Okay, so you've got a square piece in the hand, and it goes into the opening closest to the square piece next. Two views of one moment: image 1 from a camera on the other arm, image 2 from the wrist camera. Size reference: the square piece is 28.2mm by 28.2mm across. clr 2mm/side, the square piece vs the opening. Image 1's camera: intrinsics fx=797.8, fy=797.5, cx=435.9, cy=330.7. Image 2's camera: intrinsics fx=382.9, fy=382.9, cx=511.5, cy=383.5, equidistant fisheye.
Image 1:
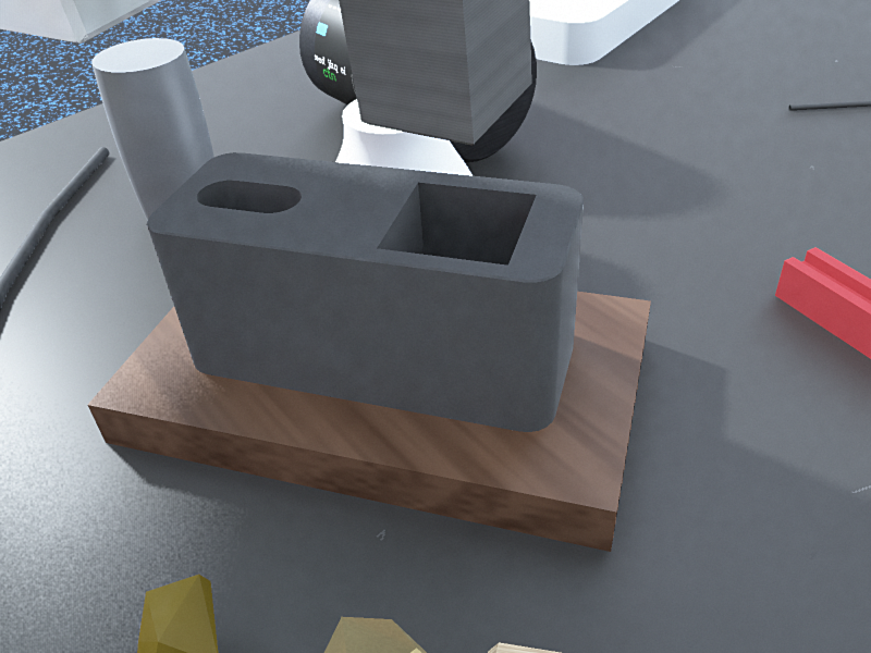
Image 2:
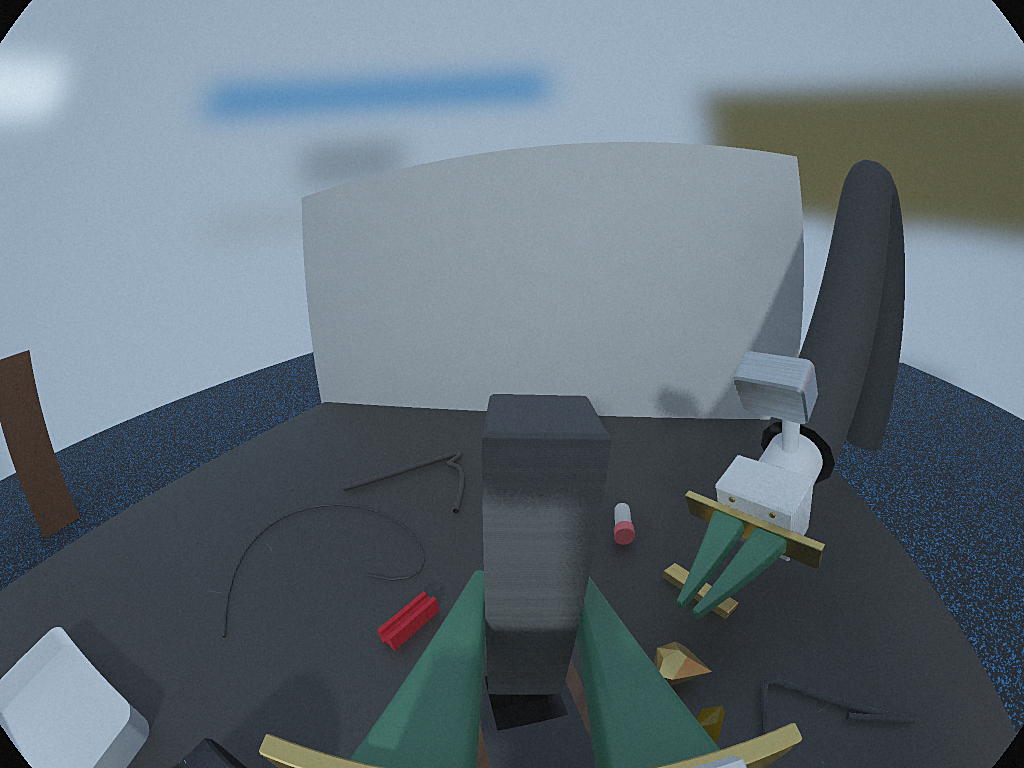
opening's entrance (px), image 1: (459, 220)
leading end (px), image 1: (448, 107)
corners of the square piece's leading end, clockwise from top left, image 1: (369, 124), (427, 74), (524, 90), (471, 145)
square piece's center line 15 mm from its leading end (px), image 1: (441, 42)
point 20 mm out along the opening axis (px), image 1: (456, 147)
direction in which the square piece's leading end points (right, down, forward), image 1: [0.10, 0.73, 0.68]
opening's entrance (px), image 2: (524, 695)
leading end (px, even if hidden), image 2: (524, 667)
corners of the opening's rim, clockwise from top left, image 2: (484, 676), (548, 663), (568, 714), (497, 730)
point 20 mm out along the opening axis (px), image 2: (523, 676)
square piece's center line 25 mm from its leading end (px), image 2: (527, 635)
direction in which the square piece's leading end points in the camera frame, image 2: [-0.02, 0.96, 0.28]
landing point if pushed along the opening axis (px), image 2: (525, 698)
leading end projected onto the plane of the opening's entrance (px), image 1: (453, 220)

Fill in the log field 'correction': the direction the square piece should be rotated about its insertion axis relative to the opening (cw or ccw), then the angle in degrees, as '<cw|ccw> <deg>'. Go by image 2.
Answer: ccw 13

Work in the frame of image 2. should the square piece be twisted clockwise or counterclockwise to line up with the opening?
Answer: counterclockwise

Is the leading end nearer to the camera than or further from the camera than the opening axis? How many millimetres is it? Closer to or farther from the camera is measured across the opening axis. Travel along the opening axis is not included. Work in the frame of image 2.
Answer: nearer, 1 mm

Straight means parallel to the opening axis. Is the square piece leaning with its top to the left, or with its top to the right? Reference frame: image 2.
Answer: Top to the right

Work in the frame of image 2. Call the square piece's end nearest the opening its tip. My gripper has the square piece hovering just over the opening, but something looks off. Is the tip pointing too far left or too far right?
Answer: Too far left.

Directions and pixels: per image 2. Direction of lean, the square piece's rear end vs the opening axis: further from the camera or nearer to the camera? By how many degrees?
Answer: nearer, 1°

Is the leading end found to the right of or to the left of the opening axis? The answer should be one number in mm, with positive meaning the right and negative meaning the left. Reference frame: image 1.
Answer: -2

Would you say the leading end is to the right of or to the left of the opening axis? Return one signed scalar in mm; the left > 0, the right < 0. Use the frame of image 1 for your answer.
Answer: 2
